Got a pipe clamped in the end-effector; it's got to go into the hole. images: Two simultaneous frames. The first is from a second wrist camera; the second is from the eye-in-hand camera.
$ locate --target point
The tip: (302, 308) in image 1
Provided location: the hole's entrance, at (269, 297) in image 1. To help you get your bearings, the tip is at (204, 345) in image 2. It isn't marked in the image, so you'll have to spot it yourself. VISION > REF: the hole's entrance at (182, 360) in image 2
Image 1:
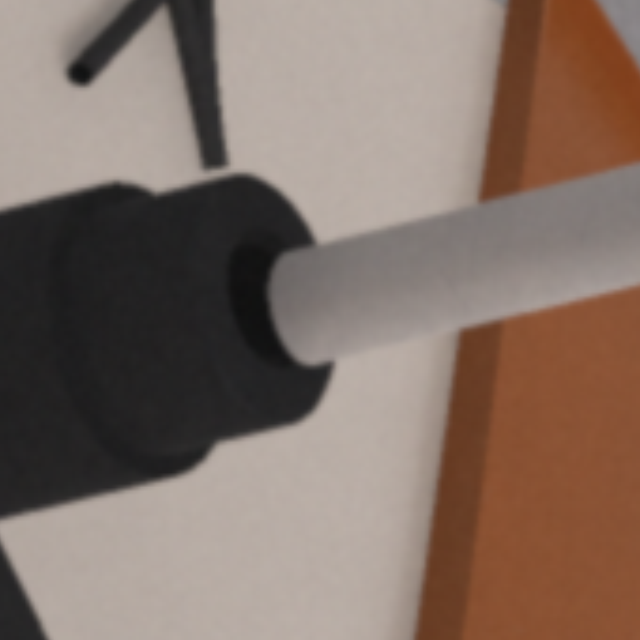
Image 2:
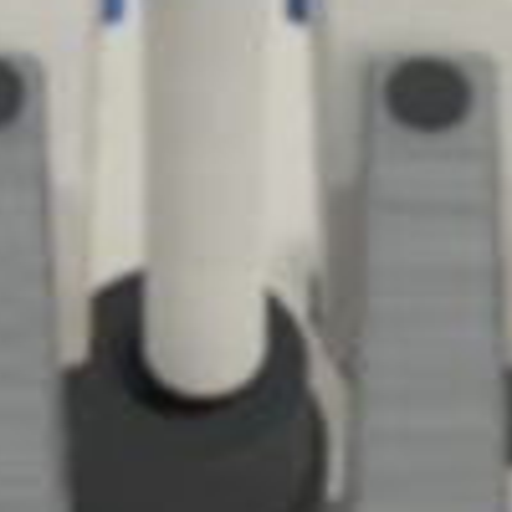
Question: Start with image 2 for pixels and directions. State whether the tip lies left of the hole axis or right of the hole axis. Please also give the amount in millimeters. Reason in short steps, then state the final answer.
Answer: Tip at (204, 345), hole at (182, 360)
Gap along the axis ≈ 2.0 mm
Pushed straight in, it lands at (204, 360)
Its miss has a component of 22.8 px right
Scale that way ≈ 11.46 px/mm
Offset = 22.8 / 11.46 = 2.0 mm
Final answer: 2.0 mm right

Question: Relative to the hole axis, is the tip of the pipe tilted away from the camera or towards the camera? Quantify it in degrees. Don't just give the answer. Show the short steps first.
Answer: If it were straight, the pipe would be seen about 39° from end-on
It's seen about 39° from end-on
Its tail end leans 39 - 39 = 0°
Final answer: 0°

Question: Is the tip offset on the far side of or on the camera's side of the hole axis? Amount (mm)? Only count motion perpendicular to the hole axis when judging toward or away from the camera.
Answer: 0.1 mm to the camera's side
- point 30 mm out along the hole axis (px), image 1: (593, 216)
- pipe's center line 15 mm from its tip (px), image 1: (462, 268)
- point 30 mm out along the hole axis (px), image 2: (180, 116)
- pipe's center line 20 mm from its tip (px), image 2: (204, 185)
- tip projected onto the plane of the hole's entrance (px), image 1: (281, 313)
